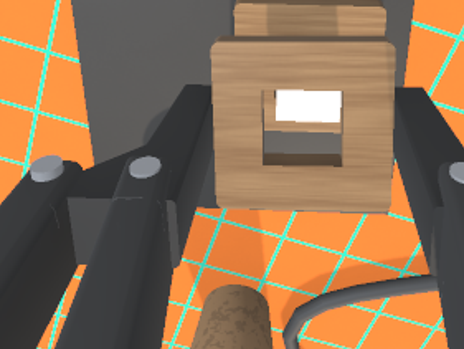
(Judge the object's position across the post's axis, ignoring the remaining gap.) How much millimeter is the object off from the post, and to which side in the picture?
1.7 mm to the left
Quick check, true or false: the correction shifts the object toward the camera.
False
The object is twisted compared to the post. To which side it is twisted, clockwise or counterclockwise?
Counterclockwise
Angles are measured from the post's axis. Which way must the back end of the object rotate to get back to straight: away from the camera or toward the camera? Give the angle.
Away from the camera, 11°
